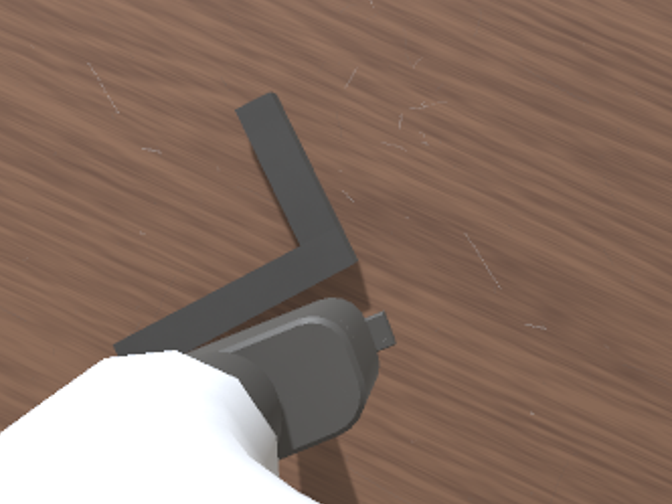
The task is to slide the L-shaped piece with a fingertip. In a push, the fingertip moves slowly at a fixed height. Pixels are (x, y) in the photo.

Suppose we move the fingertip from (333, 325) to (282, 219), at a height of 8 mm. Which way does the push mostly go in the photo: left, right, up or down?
up

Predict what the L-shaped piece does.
It slides, and turns counterclockwise by about 25° (seen from above).
